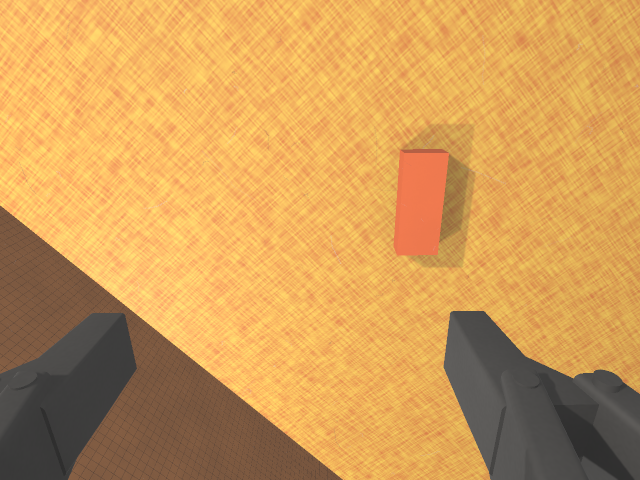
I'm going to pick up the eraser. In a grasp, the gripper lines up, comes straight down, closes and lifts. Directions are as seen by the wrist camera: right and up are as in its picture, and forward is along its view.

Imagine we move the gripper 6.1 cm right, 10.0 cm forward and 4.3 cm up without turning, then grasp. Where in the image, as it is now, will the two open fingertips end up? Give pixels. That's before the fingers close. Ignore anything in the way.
[341, 210] and [504, 209]

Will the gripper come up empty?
Yes.

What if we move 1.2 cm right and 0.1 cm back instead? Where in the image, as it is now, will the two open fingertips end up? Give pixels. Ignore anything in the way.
[173, 344] and [491, 342]

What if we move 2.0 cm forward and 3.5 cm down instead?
[161, 434] and [426, 434]
